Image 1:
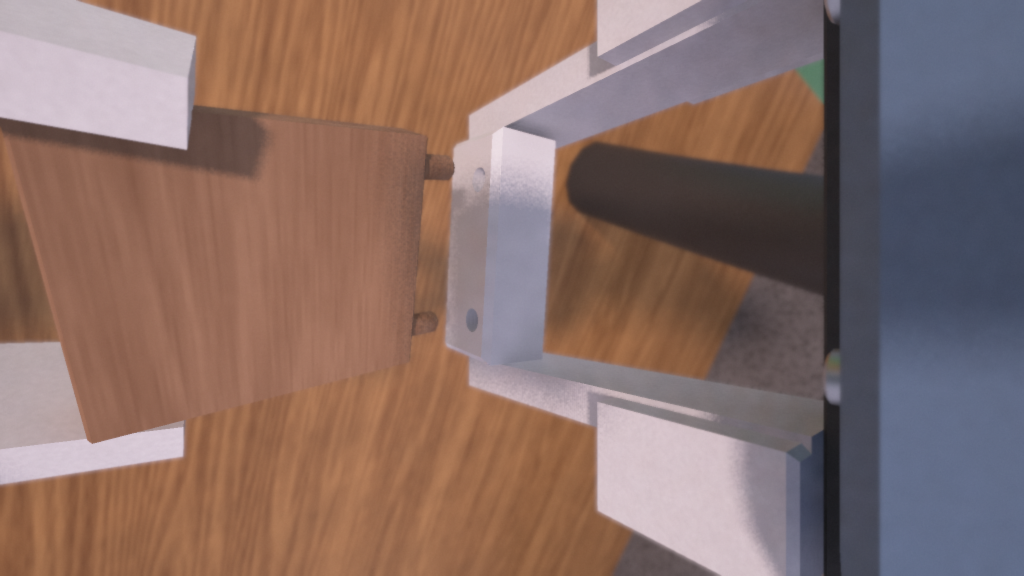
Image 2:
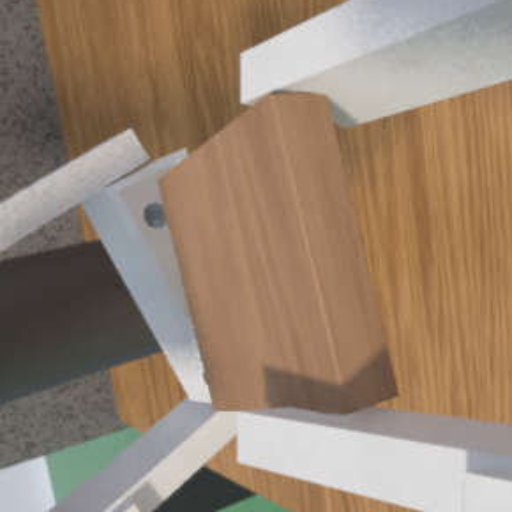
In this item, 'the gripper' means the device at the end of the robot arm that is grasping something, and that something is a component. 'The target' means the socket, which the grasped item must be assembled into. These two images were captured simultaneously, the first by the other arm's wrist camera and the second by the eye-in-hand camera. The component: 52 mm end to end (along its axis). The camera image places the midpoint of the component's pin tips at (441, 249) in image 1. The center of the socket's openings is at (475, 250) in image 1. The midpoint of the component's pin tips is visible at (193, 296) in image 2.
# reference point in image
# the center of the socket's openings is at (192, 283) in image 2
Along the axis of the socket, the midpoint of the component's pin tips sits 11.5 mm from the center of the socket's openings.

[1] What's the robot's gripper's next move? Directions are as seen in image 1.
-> Tilt the component's tail end 7° up in the image and 4° farther from the camera, pivoting on its leading end. Turn it 18° counterclockwise, as seen from its tail end. Move the component 6.6 mm farther from the camera. Then guide it straight in.
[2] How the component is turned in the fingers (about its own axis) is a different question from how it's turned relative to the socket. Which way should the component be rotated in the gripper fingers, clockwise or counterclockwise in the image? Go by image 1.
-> Clockwise
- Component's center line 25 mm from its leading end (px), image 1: (302, 261)
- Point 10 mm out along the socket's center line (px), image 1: (433, 248)
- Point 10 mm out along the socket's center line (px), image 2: (216, 281)
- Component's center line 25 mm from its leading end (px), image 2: (249, 277)
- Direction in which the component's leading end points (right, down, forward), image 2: [-0.52, 0.10, 0.85]
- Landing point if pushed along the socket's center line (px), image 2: (165, 298)
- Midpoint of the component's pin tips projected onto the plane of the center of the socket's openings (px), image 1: (491, 252)
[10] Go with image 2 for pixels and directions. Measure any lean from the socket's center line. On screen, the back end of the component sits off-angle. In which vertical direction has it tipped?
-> Up
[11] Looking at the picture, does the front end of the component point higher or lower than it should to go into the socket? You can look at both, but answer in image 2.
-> lower
